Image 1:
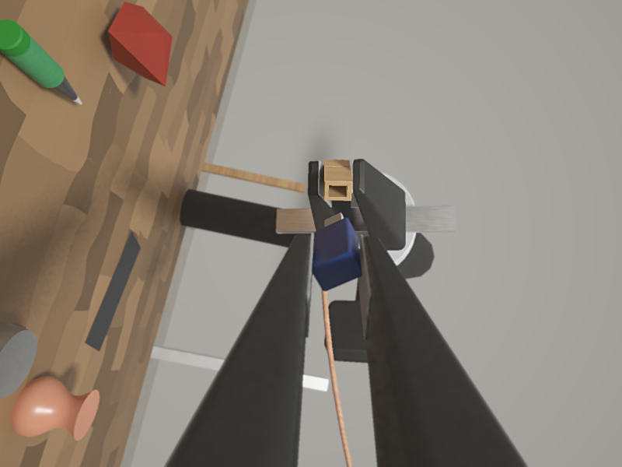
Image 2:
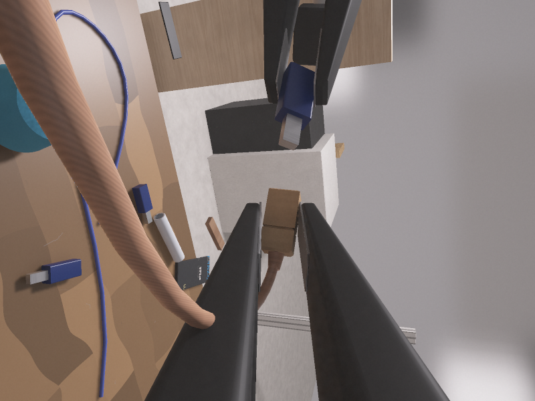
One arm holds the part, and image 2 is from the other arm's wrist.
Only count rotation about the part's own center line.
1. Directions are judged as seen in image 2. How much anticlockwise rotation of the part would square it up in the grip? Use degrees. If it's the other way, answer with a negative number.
29
